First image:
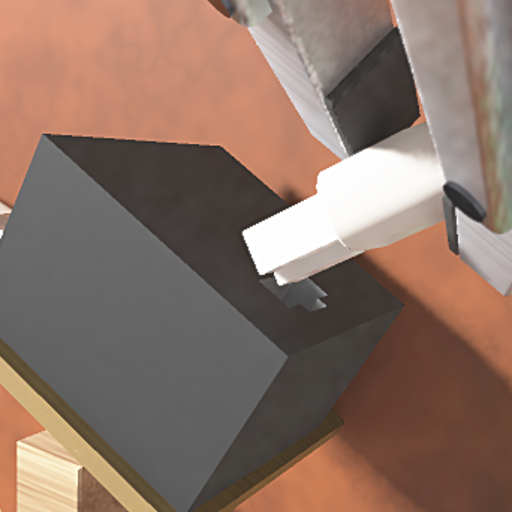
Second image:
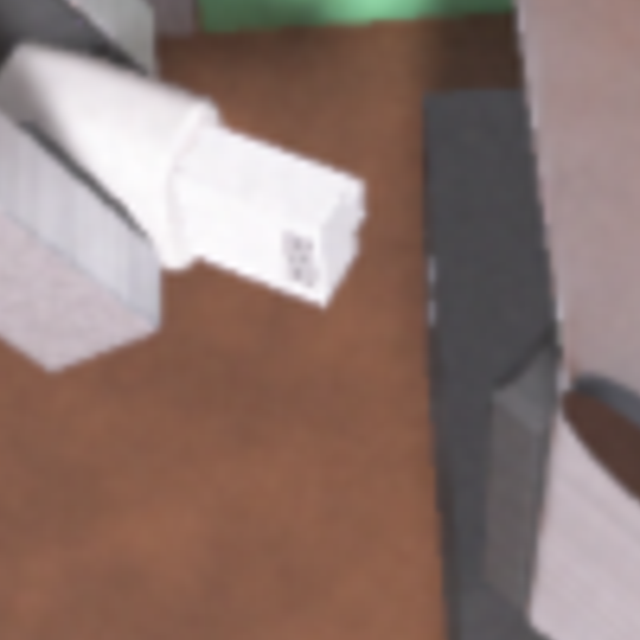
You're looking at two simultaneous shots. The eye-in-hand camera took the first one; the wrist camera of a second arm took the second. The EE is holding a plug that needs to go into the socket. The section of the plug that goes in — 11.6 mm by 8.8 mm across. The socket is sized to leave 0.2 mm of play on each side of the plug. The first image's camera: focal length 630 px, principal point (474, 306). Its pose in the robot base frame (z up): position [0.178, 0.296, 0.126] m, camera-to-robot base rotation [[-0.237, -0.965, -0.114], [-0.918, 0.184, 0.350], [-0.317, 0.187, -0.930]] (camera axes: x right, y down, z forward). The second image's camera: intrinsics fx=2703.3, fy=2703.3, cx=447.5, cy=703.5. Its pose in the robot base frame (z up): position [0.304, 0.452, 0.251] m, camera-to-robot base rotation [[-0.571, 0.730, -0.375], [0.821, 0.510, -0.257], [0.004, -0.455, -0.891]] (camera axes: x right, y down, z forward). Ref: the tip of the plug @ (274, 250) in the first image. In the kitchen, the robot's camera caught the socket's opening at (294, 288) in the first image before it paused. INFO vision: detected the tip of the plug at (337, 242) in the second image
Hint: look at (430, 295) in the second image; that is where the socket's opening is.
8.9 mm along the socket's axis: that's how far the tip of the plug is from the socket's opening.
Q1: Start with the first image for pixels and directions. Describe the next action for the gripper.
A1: Swing the plug's rear end 27 degrees left and 12 degrees away from the camera, pivoting on its leading end. Move the plug 5.8 mm right and 9.5 mm away from the camera. Then guide it straight in.
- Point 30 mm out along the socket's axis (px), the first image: (385, 143)
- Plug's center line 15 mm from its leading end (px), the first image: (354, 212)
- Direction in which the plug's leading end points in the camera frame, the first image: [-0.88, 0.34, 0.34]
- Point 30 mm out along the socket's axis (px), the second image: (123, 310)
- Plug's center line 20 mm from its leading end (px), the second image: (150, 171)
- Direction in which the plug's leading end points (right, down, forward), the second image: [0.90, 0.38, -0.22]
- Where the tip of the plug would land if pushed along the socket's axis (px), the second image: (431, 237)
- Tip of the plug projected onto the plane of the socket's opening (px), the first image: (248, 294)
